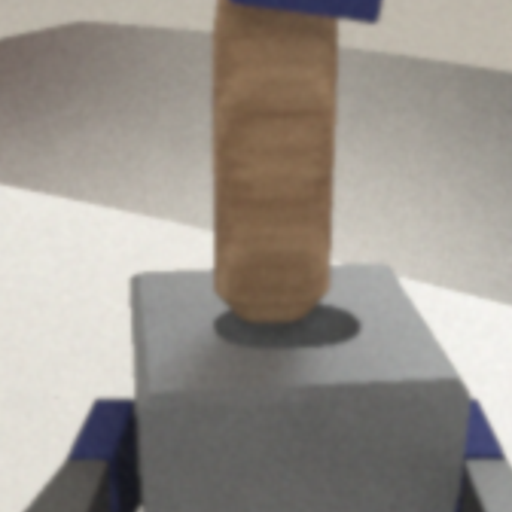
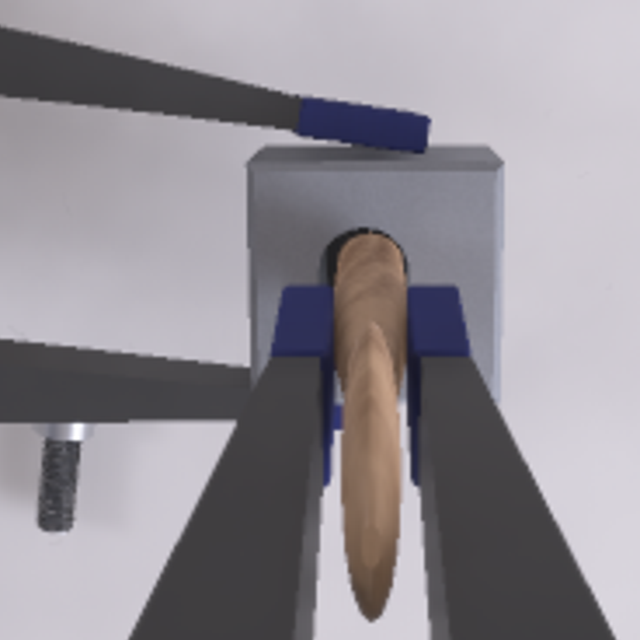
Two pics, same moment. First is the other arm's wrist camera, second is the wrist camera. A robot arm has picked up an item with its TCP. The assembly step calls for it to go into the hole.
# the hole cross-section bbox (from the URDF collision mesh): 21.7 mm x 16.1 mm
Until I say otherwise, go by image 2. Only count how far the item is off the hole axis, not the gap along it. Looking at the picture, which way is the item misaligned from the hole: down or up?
Up

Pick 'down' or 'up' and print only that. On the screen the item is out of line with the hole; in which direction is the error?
up

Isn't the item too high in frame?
Yes

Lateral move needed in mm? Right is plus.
-1.2 mm

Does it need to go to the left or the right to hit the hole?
left

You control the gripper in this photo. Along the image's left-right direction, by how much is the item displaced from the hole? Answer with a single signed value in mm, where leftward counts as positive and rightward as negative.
-1.2 mm
